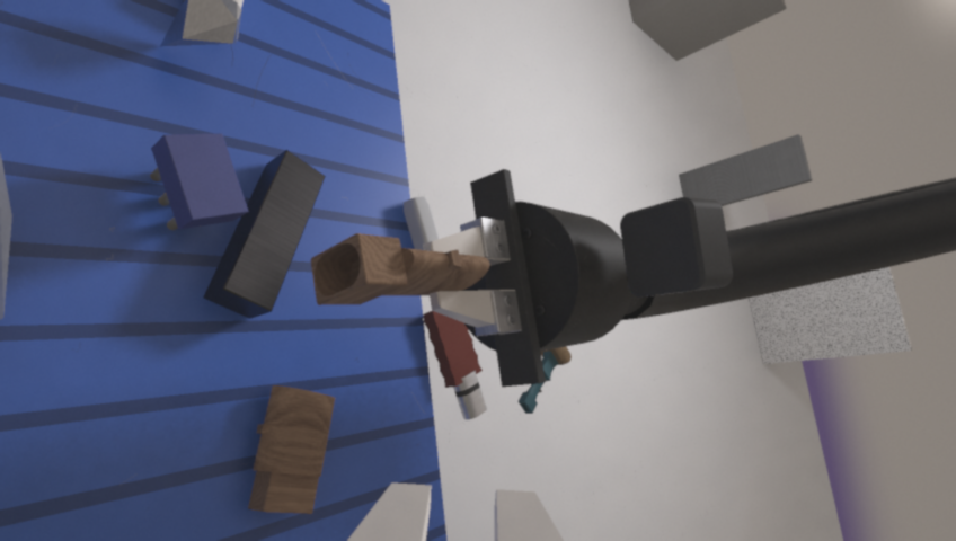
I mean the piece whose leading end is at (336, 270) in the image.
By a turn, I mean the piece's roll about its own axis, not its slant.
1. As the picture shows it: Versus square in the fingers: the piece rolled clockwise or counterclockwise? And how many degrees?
5° counterclockwise
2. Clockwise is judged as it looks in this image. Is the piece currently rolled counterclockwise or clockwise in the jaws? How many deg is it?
5° counterclockwise
